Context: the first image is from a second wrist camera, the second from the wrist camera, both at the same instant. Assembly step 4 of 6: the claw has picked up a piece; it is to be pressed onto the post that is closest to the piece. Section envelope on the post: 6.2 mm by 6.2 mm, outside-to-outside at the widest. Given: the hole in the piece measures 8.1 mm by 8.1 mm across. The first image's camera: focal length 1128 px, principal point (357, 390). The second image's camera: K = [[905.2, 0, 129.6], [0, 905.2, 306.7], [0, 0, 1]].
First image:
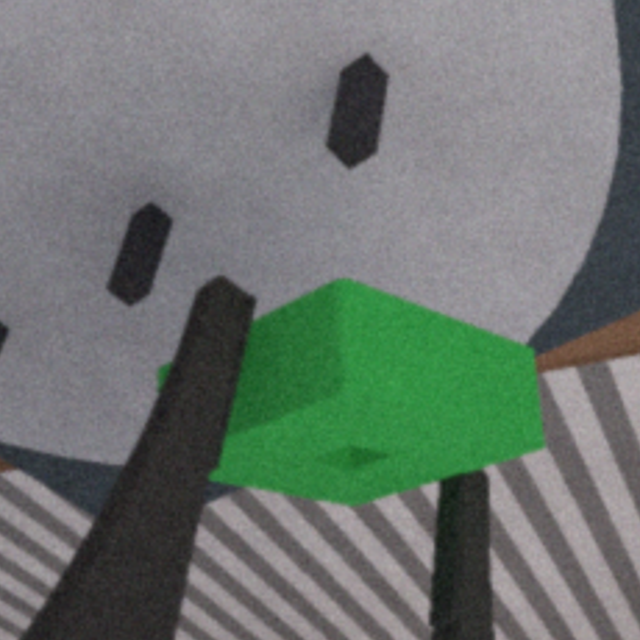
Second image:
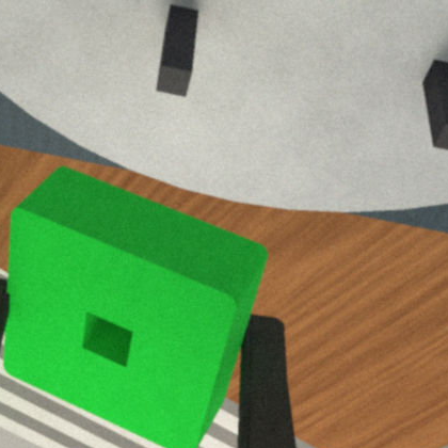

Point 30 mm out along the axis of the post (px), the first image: (329, 274)
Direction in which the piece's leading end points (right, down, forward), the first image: [-0.06, -0.94, 0.34]
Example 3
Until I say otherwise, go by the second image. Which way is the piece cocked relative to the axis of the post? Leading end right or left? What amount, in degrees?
Right, 21°
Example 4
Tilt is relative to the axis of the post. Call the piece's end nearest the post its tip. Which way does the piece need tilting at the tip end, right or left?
Left
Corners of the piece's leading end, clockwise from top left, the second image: (57, 161), (271, 246), (222, 407), (42, 326)
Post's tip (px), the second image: (173, 81)
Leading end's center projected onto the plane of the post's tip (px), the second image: (168, 107)
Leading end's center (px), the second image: (144, 290)
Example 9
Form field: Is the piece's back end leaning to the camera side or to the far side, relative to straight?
The back end leans 9° to the camera side.
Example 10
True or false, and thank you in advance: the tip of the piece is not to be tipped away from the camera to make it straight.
True
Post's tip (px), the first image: (351, 150)
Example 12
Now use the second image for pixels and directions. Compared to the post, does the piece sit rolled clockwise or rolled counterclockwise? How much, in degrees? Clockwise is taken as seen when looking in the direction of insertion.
Counterclockwise, 4°
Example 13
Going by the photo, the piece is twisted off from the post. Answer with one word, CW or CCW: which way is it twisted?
CCW
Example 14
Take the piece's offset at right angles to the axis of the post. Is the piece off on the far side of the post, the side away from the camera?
Yes
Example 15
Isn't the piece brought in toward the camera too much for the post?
No
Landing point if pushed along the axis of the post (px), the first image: (380, 130)
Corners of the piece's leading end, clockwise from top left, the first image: (151, 369), (342, 274), (538, 348), (348, 420)
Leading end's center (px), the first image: (345, 358)
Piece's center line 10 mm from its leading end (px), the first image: (349, 429)
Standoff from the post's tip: 50.4 mm
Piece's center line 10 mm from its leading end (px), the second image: (118, 325)
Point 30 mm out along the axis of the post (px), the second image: (161, 182)
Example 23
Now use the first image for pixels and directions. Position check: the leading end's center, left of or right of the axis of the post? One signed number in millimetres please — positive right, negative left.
4.3
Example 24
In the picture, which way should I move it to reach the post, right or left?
left
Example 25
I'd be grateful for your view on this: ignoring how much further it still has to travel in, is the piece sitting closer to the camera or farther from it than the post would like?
closer
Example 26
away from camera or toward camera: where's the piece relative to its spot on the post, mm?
toward camera, 4.9 mm
